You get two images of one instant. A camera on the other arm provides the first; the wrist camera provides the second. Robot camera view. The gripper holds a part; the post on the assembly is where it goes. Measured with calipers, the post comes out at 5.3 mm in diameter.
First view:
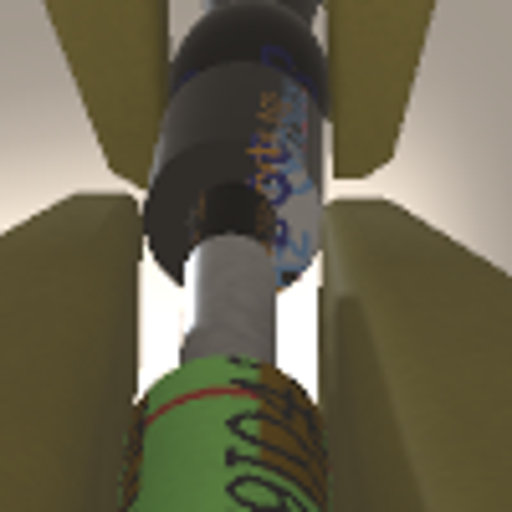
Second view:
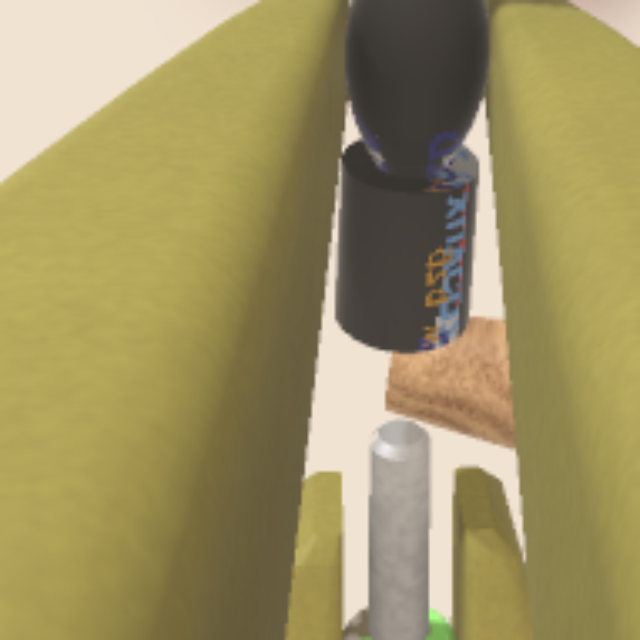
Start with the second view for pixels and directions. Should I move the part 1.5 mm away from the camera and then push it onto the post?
No. That move goes the wrong way. Tilt the part's back end 2° left, pivoting on its leading end. Move the part 1.5 mm towards the camera. Then push it straight on.
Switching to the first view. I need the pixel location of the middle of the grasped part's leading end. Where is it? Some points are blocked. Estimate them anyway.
(232, 223)
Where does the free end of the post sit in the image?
(230, 269)
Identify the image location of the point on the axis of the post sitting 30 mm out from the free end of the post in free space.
(234, 91)
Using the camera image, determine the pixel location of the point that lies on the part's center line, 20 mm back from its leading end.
(246, 109)
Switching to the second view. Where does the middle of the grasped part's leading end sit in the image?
(401, 316)
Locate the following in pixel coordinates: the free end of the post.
(400, 432)
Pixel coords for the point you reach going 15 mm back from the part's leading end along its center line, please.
(411, 151)
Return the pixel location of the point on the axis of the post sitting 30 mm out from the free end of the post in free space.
(404, 102)
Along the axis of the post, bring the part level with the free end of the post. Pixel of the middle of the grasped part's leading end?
(400, 422)
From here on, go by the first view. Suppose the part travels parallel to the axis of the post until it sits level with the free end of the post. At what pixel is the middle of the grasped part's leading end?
(231, 293)
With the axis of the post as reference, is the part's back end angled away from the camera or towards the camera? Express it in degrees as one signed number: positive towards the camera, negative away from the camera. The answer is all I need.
0
